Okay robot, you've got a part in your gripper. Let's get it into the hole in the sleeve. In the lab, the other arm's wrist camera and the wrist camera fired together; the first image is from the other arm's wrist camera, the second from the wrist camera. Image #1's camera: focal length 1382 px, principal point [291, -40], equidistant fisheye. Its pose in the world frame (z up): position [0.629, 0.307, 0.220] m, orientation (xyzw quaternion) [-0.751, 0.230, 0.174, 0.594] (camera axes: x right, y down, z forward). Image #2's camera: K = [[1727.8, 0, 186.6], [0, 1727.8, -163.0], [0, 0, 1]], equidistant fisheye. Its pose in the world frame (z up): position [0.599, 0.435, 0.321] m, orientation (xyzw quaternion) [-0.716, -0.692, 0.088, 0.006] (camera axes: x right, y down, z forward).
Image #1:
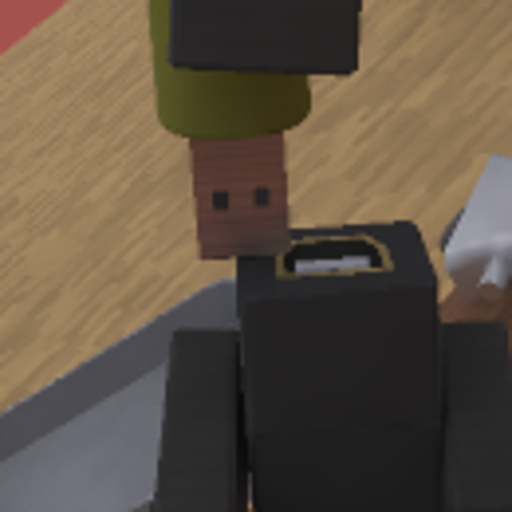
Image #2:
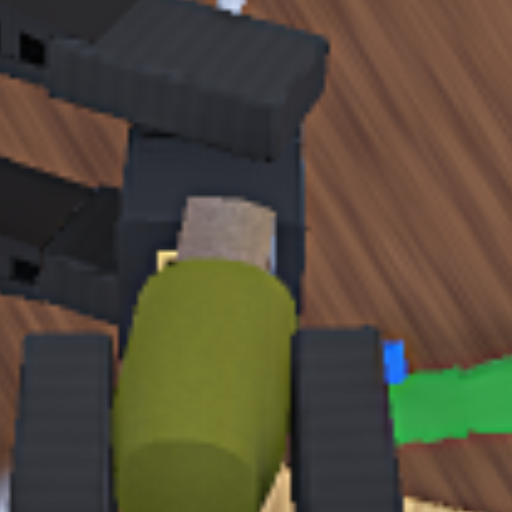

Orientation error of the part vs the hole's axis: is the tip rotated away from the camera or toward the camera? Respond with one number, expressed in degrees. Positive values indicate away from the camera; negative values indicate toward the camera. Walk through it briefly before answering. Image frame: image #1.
If it were straight, the part would be seen about 70° from end-on
It's seen about 65° from end-on
Its rear end leans 70 - 65 = 5° toward the camera, so its tip points away from the camera
Answer: 5
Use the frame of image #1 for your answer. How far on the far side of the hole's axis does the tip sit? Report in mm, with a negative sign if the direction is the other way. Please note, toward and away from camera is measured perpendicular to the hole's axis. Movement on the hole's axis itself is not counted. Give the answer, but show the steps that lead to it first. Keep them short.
Image #1: tip at [243, 241], hole at [331, 255]
Image #2: tip at [232, 235], hole at [209, 297]
Let g be the gap along the axis, d the offset away from image #1's camera, and s the offset to the right in image #1
s ≈ -7.7 mm
In image #1 it looks 1.7 mm out along the axis: 0.94 g + 0.35 d + 0.01 s = 1.7
In image #2 it looks 1.7 mm across the axis (right is positive): 1.0 d = 1.7
Solving: g = 1.3 mm, d = 1.7 mm
Answer: 1.7
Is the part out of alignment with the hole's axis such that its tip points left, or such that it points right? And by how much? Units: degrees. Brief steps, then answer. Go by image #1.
Tip at [243, 241]
10 mm back along its center line: [236, 137]
If it were straight, that would be at [235, 134]
The difference has a component of 0.2 px right
At about 11.48 px/mm, that's 0.2 / 11.48 = 0.0 mm
Its rear end leans asin(0.0 / 10) = 0° that way
Answer: 0 deg
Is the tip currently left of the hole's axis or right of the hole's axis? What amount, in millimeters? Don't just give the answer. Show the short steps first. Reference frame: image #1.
Tip at [243, 241], hole at [331, 255]
Gap along the axis ≈ 1.2 mm
Pushed straight in, it lands at [244, 254]
Its miss has a component of 86.8 px left
Scale that way ≈ 11.26 px/mm
Offset = 86.8 / 11.26 = 7.7 mm
Answer: 7.7 mm left
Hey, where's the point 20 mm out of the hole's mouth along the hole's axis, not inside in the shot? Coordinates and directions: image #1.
[319, 34]
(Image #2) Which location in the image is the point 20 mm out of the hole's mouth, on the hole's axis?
[202, 448]
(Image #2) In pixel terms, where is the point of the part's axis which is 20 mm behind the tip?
[206, 384]
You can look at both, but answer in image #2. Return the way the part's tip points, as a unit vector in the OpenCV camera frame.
[0.12, -0.37, 0.92]
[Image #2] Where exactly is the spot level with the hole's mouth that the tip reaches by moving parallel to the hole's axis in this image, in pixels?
[232, 227]
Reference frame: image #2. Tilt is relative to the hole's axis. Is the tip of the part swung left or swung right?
It's swung right.
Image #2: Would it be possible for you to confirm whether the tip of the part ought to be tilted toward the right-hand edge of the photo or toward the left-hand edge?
It ought to be tilted toward the left-hand edge.
